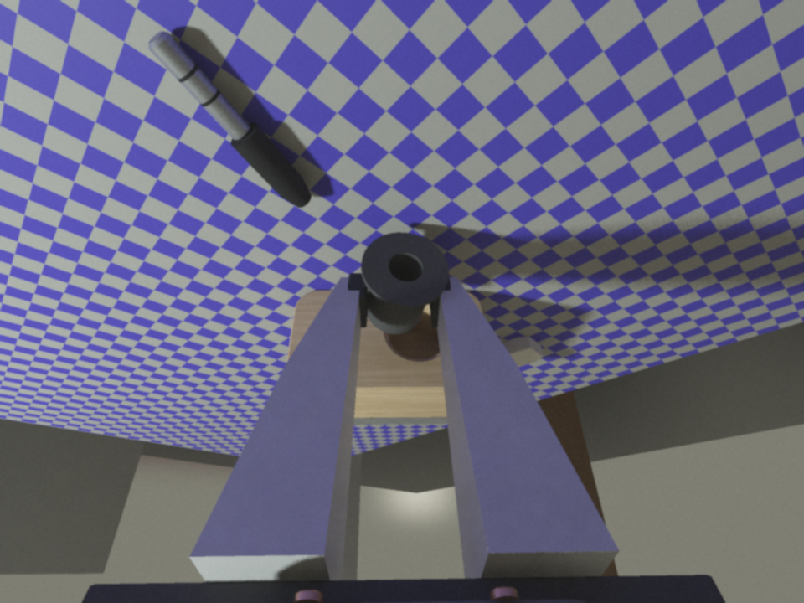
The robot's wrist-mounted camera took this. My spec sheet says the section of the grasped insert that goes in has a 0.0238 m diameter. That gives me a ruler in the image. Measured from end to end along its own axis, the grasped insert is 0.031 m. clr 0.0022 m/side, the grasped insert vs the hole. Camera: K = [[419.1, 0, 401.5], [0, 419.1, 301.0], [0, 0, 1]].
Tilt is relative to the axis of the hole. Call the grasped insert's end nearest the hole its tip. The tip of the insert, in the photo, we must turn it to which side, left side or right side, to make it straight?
right

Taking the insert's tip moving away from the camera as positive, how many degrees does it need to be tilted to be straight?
-2°

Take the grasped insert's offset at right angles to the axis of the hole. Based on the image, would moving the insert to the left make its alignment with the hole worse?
Yes
